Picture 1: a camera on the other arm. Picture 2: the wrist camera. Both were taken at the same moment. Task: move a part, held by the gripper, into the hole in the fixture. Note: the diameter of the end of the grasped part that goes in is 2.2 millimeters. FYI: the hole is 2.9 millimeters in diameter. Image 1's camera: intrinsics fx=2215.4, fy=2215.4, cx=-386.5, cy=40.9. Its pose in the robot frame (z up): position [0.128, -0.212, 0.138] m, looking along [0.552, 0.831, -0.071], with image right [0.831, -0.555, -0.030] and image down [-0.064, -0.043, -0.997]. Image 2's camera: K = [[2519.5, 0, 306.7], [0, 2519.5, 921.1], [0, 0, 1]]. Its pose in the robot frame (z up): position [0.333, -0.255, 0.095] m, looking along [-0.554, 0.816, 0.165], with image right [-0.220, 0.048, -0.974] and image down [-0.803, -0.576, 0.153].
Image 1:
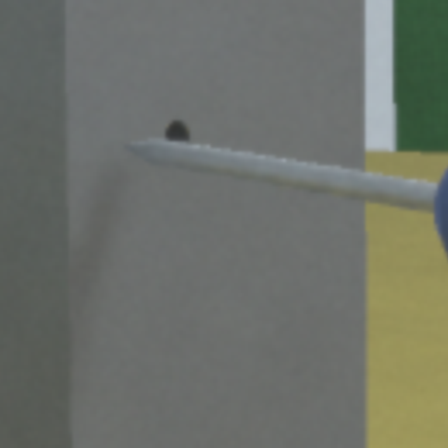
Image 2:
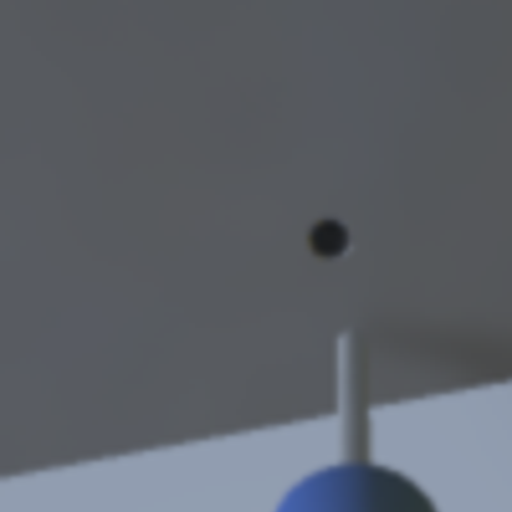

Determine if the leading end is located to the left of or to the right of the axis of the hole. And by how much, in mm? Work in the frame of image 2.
2.1 mm right

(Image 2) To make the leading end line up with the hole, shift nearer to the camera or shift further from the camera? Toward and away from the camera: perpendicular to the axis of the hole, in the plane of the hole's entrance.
Nearer

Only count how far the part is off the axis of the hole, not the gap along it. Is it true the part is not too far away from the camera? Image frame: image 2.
No

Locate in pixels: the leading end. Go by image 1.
(125, 147)

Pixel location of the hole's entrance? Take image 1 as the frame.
(177, 138)

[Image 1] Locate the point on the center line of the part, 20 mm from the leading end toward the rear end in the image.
(320, 179)

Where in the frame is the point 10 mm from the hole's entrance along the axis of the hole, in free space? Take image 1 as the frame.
(270, 147)

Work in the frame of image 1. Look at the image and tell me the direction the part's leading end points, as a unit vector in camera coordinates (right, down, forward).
[-0.55, -0.08, 0.83]

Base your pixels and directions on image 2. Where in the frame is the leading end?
(351, 328)

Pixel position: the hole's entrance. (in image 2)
(330, 239)

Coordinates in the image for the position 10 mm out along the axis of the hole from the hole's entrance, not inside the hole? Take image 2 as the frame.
(324, 291)

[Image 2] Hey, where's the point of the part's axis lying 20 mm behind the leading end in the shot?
(354, 444)

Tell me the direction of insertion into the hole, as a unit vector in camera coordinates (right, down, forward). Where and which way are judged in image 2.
[0.05, -0.58, 0.82]

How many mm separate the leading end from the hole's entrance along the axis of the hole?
0.3 mm

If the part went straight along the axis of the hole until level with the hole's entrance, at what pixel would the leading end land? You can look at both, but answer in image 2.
(351, 326)

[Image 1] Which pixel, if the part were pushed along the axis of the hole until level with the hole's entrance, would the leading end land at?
(122, 146)

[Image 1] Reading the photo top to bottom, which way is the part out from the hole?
Toward the bottom

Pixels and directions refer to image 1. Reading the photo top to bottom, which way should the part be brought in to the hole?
Toward the top

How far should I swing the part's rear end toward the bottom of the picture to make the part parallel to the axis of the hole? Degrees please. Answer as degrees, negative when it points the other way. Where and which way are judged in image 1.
-2

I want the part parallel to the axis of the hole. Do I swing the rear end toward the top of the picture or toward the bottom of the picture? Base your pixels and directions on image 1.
Up
